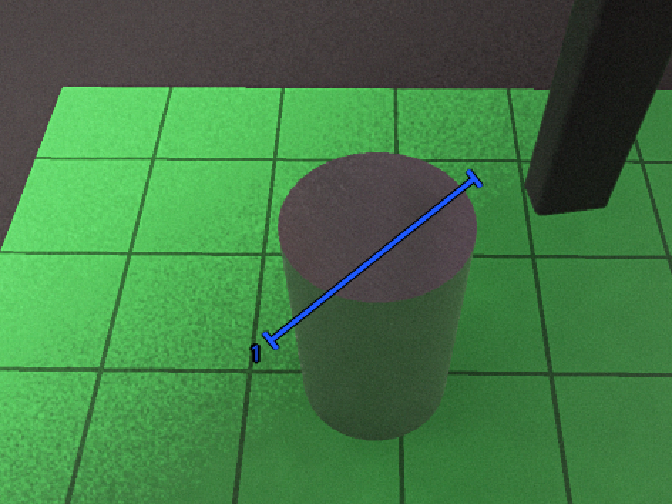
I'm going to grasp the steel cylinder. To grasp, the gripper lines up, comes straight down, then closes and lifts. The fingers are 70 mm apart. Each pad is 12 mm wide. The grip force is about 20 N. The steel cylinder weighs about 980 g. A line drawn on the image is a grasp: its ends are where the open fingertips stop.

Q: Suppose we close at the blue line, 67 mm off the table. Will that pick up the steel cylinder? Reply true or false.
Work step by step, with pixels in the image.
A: Open fingertips: (270, 340) and (474, 178)
Way in: clear.
The fingers overlap it by 7 mm from their tips.
Width at the pads: 46 mm
Once gripped, the pads press on it head-on.
Weight: about 980 g
Center of mass: (375, 311), 3 mm horizontally from the middle of where it's gripped
The pads can hold that.
Answer: true
